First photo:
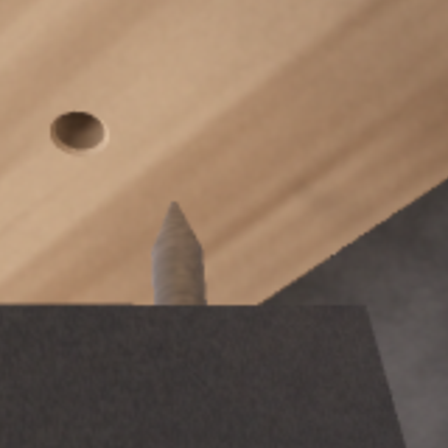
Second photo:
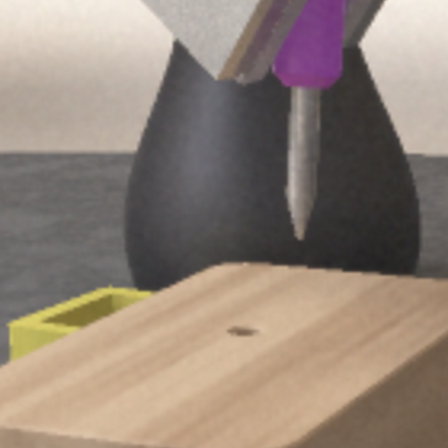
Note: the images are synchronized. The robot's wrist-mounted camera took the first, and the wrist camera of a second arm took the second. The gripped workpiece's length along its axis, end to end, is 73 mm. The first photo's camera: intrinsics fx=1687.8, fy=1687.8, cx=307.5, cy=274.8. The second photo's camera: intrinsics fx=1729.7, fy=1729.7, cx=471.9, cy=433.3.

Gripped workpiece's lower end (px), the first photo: (174, 203)
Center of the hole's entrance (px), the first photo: (79, 134)
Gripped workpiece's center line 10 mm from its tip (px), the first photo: (178, 276)
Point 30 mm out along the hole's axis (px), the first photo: (46, 360)
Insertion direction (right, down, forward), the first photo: [0.00, -0.71, 0.70]
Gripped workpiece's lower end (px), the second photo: (299, 239)
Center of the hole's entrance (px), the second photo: (246, 330)
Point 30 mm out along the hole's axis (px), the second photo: (238, 139)
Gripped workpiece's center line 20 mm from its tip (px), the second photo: (305, 111)
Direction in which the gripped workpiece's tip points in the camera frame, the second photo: [-0.07, 0.97, 0.24]
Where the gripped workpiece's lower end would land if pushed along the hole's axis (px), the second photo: (302, 318)
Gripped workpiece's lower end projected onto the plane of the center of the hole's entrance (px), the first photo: (181, 114)
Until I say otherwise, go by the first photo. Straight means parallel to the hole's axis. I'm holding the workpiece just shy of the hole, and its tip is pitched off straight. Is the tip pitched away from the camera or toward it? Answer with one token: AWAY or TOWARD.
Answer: AWAY
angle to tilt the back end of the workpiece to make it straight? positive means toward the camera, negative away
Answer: -4°
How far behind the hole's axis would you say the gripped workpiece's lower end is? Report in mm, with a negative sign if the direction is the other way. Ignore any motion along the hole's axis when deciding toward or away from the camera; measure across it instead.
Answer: -4.3
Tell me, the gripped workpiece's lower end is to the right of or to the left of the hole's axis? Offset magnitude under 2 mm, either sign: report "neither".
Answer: Right
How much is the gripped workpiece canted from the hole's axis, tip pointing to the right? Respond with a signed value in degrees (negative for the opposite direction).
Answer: -5
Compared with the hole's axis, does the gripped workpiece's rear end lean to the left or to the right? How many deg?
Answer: 5° right
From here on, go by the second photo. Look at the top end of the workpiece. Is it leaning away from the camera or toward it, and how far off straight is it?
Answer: Away from the camera, 5 degrees
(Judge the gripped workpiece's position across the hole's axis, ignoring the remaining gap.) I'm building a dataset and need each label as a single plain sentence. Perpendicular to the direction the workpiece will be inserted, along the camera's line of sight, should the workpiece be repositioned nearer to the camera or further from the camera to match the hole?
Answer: It should be repositioned nearer to the camera.
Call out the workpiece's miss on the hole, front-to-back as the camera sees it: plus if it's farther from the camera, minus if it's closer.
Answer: +6.0 mm
